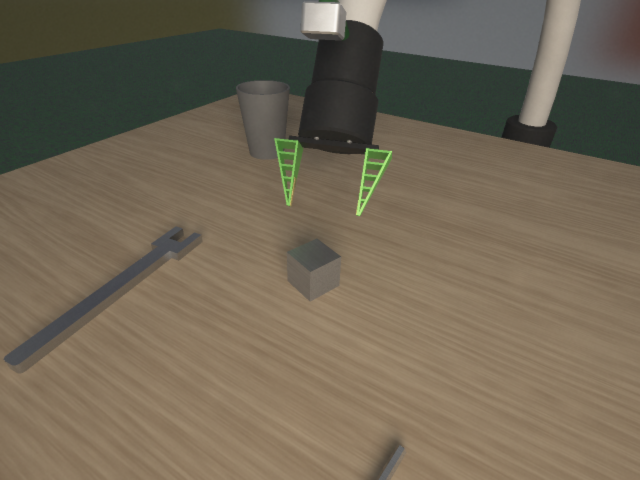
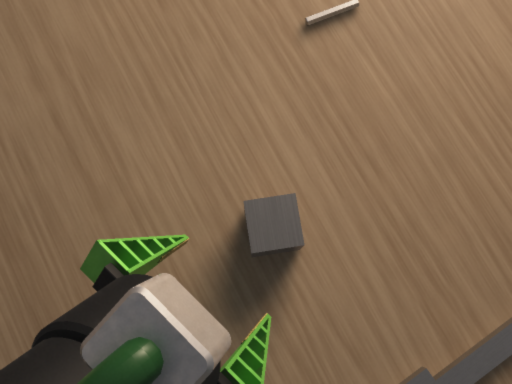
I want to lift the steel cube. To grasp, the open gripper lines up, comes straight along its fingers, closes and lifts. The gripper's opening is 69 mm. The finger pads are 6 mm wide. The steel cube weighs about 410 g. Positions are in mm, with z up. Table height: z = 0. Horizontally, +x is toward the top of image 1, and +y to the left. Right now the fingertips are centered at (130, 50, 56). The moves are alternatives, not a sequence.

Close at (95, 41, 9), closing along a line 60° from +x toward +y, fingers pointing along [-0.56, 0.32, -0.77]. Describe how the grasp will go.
It slips out as the fingers close.

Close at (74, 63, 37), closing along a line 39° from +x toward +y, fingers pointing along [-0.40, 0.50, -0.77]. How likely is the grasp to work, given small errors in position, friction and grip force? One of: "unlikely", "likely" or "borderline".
likely

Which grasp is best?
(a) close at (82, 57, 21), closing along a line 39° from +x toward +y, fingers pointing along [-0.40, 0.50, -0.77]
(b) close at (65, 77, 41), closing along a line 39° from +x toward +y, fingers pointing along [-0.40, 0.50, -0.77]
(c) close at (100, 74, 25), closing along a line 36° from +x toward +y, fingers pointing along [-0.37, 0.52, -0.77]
(a)

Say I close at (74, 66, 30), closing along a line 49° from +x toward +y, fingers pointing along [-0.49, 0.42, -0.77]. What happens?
It's held firmly, and lifts cleanly.

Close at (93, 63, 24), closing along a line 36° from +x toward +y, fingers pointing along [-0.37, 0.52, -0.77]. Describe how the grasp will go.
It's held firmly, and lifts cleanly.

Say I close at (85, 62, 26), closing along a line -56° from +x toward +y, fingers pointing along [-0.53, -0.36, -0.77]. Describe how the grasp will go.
It's held firmly, and lifts cleanly.

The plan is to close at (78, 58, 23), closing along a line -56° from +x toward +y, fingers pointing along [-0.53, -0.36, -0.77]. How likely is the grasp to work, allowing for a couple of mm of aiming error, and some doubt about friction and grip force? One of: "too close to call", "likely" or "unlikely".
likely
